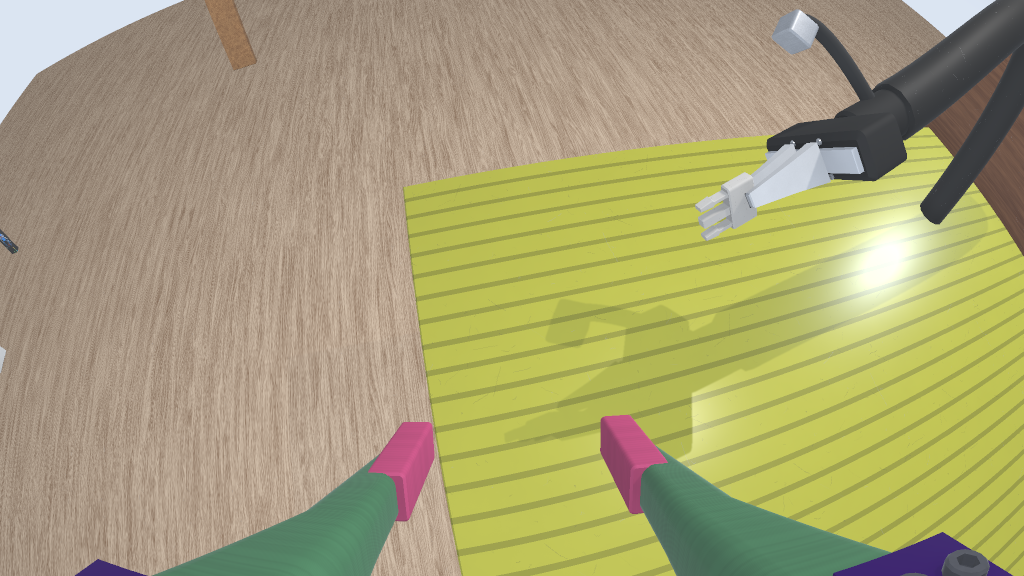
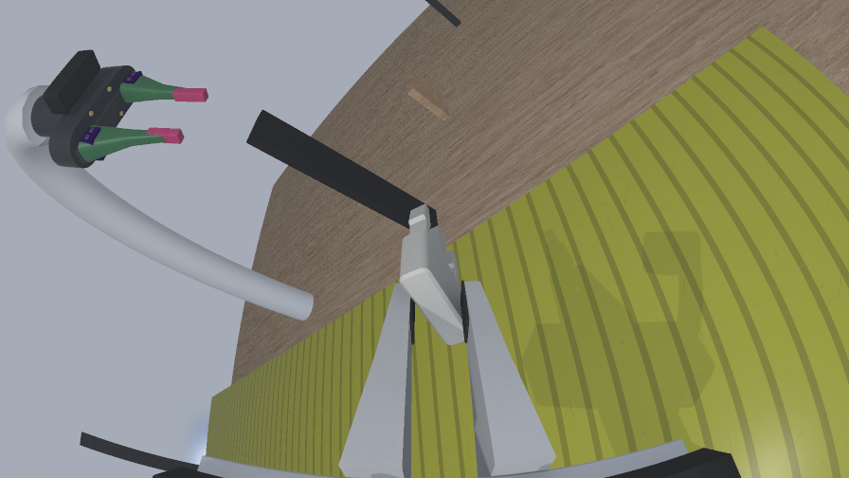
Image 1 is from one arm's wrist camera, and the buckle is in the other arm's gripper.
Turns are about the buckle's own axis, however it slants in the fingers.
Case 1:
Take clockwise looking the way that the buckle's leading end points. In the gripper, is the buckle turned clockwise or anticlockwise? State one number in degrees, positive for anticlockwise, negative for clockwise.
+26

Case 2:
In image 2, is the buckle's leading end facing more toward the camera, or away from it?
away

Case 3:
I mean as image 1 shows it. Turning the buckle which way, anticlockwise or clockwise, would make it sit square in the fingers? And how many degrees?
26° anticlockwise

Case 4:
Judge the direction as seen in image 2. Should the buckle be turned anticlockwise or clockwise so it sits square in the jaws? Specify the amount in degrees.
26° clockwise

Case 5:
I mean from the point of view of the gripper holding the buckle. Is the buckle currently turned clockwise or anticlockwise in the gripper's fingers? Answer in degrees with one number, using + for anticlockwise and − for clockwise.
+26
